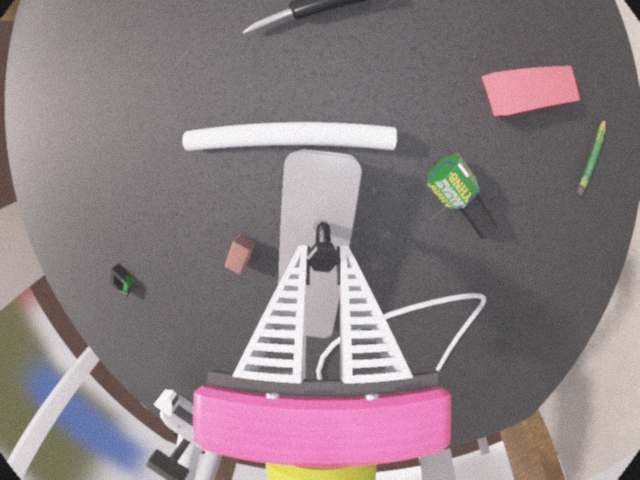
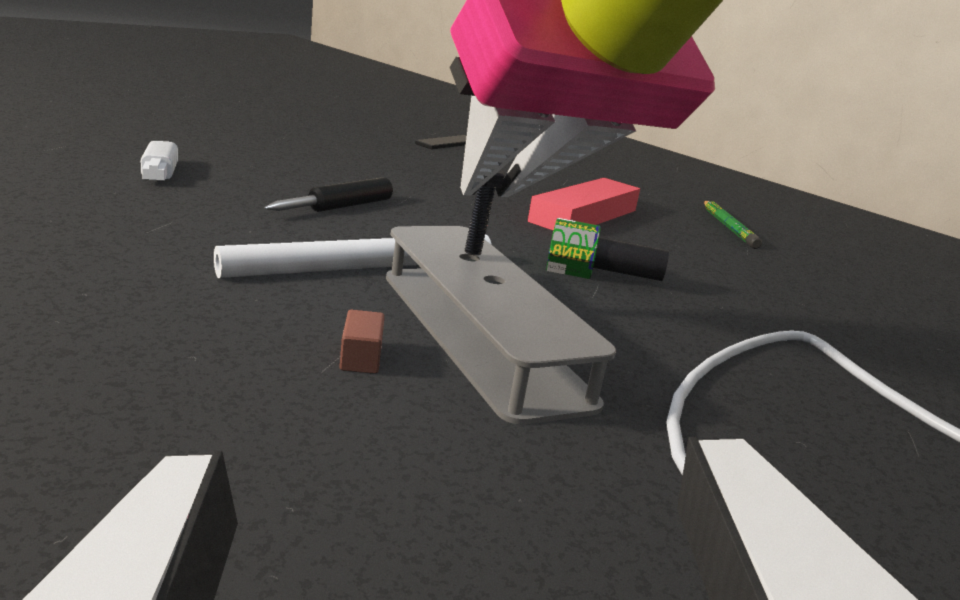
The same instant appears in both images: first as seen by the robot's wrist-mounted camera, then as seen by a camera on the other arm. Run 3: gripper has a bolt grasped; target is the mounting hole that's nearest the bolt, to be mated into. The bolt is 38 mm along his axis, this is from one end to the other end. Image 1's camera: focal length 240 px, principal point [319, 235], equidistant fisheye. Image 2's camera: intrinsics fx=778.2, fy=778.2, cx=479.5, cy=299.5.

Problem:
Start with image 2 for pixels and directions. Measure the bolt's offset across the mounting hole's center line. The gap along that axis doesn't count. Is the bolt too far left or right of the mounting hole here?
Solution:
right
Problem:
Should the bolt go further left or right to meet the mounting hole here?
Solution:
left
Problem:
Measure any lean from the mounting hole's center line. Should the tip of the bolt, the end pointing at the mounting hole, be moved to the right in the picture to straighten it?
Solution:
Yes
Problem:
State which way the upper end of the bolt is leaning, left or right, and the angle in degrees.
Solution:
Right, 3 degrees
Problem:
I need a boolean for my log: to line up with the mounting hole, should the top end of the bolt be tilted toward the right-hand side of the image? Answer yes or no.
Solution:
no
